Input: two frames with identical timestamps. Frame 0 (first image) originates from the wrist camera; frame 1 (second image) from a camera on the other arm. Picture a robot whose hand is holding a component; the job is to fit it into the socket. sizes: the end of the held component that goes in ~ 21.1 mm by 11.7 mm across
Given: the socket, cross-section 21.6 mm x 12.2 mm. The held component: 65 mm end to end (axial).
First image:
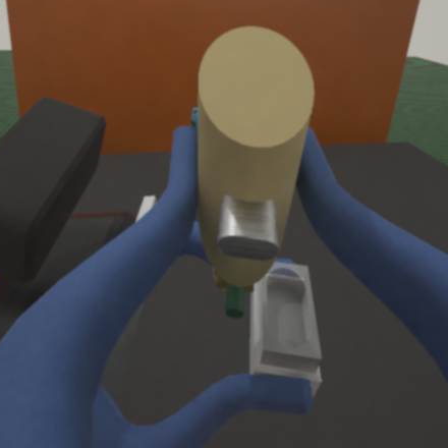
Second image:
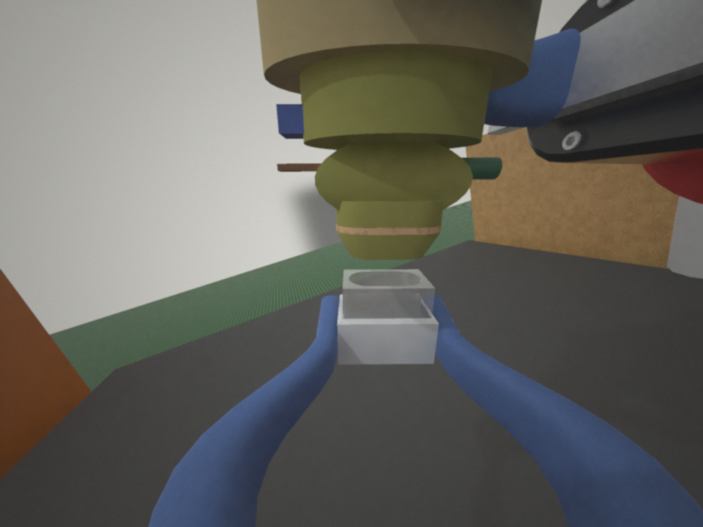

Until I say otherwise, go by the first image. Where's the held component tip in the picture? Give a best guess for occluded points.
(234, 264)

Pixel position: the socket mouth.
(287, 303)

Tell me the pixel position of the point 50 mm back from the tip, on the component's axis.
(248, 131)

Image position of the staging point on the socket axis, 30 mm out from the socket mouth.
(304, 243)

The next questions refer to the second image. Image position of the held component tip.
(386, 254)

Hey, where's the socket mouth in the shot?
(384, 278)

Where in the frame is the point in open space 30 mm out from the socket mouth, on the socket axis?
(389, 170)

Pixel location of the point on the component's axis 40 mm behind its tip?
(397, 14)

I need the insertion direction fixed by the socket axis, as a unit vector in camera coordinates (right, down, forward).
[0.00, 0.95, 0.30]

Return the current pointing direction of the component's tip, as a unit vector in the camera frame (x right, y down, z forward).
[0.00, 0.95, 0.30]

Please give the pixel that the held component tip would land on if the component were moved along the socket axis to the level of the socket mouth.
(384, 304)

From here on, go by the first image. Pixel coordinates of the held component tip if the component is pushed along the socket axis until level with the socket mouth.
(231, 286)

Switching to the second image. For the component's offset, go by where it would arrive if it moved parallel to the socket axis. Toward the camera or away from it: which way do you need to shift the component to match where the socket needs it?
Away

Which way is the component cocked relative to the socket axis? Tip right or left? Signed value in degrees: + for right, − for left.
+0.1

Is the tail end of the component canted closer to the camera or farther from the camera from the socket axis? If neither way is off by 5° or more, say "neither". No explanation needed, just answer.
neither

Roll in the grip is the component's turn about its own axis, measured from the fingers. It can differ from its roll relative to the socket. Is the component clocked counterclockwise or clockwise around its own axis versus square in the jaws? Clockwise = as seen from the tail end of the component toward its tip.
clockwise

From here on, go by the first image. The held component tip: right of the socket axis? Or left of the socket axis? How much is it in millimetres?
left, 17.1 mm

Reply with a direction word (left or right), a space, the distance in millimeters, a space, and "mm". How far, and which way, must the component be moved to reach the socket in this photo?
right 17.1 mm
